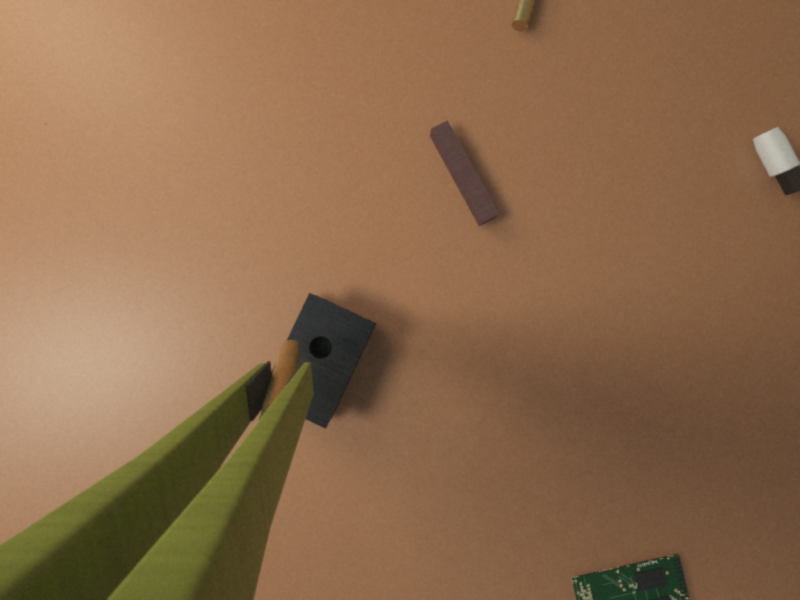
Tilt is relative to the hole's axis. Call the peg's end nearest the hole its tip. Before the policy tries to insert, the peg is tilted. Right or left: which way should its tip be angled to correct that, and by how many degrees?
Right, 7 degrees
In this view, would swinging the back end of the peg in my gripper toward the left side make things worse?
No
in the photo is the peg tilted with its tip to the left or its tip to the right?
left
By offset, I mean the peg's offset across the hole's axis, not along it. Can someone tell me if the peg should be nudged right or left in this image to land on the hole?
It should be nudged right.
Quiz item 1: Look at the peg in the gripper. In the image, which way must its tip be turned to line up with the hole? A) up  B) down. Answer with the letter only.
B
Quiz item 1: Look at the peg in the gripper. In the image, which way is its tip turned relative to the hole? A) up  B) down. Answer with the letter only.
A
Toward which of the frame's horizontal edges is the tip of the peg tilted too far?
Toward the top edge
